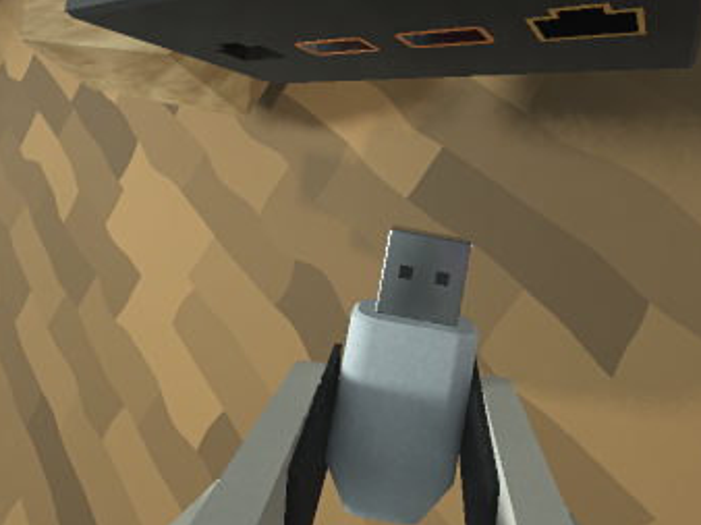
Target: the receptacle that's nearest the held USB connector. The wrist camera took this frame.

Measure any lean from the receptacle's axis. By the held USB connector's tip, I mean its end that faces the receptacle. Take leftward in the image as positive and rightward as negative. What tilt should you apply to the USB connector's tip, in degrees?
5°

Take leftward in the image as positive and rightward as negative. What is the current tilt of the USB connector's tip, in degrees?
-5°

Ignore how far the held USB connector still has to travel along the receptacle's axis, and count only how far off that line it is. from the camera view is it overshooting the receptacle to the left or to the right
to the right

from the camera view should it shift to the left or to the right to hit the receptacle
to the left

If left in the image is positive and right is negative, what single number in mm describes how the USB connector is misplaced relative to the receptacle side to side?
-0.7 mm

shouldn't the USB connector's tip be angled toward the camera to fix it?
no

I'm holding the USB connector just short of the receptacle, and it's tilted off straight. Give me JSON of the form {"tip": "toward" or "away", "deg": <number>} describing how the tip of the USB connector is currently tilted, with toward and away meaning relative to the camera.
{"tip": "toward", "deg": 3}

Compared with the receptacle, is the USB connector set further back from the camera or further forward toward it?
Further back

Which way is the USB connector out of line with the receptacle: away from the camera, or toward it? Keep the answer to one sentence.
It is out of line away from the camera.

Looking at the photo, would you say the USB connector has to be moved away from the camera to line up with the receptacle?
No
